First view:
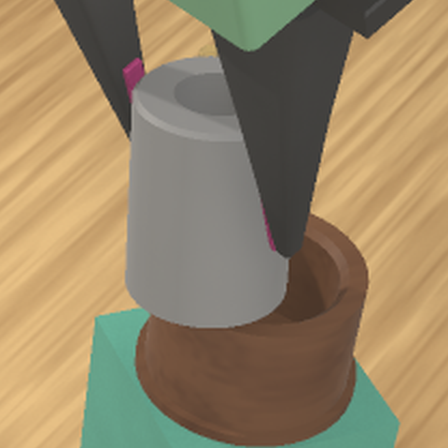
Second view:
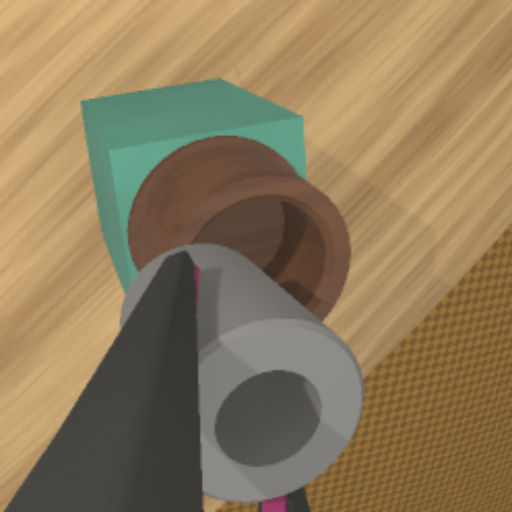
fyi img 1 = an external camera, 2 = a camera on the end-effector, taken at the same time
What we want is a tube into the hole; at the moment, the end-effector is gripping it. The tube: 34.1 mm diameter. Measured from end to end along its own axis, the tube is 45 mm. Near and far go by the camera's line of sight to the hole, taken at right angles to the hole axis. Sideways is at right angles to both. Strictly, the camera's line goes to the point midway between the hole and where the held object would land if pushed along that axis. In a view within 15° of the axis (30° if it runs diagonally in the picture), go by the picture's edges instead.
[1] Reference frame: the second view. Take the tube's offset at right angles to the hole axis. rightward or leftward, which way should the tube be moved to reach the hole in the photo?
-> rightward
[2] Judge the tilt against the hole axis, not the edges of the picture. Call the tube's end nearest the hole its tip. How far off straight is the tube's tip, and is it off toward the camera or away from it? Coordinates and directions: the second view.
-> 7°, away from the camera
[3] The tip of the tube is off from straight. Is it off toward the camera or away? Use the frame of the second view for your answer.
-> away
